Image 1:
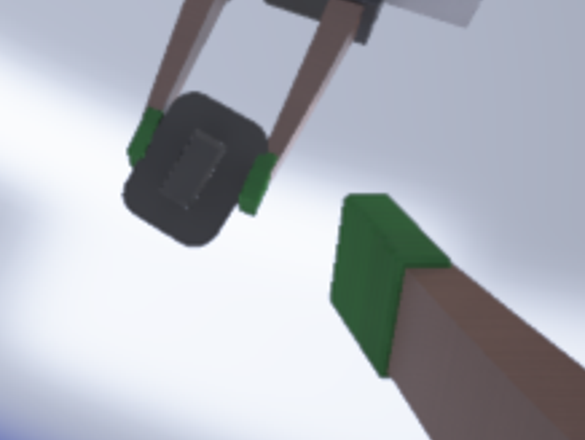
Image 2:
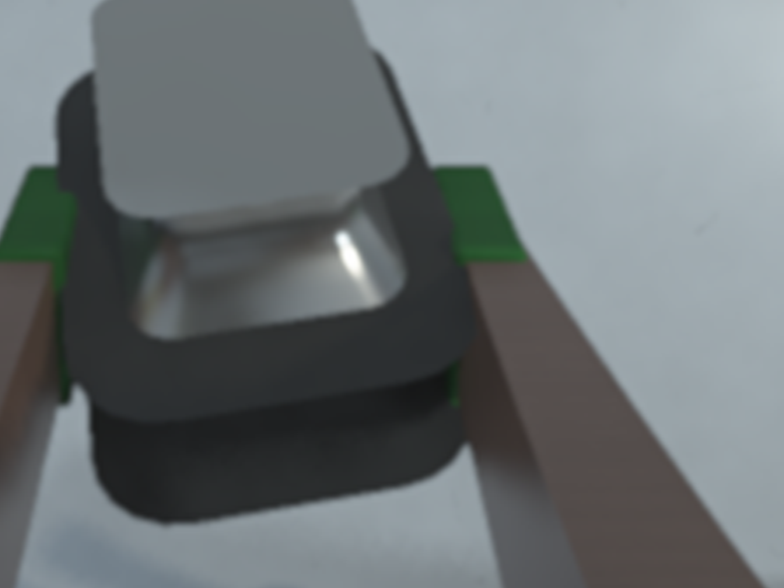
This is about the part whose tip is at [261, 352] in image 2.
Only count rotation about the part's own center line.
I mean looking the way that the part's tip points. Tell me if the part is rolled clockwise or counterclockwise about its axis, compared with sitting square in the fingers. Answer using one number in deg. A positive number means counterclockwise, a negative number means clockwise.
9
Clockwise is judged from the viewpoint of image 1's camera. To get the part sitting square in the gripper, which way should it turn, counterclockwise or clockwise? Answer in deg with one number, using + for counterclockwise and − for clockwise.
9
